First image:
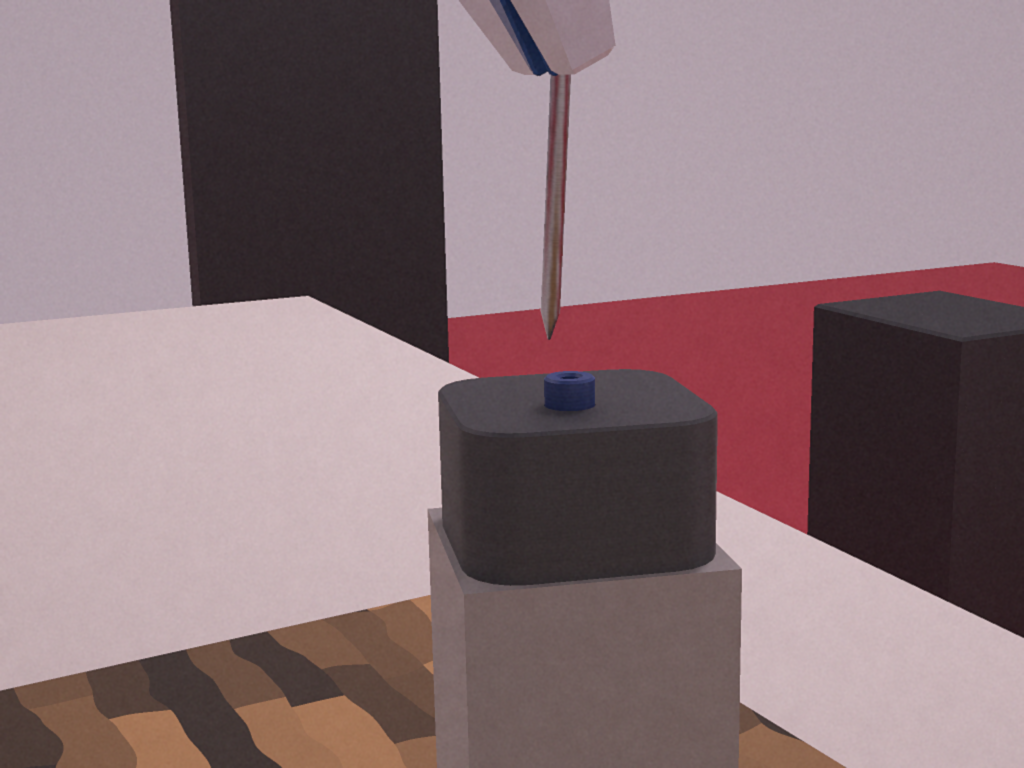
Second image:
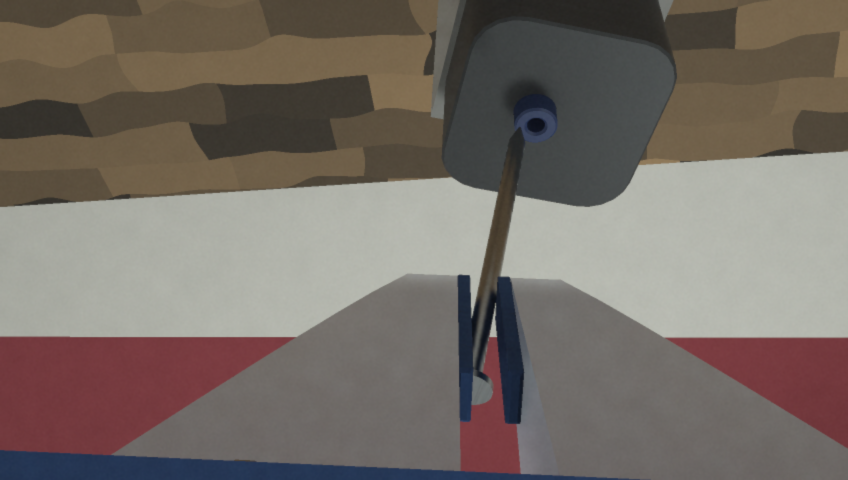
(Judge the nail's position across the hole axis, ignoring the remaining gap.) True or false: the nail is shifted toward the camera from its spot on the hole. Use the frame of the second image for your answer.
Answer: True
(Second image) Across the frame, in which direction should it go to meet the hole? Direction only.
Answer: right
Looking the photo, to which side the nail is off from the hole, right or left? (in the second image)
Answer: Left
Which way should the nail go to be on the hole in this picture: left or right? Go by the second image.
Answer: right
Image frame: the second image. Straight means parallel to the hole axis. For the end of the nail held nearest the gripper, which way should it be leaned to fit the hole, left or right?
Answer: right
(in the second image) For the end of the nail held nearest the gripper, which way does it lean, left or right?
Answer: left
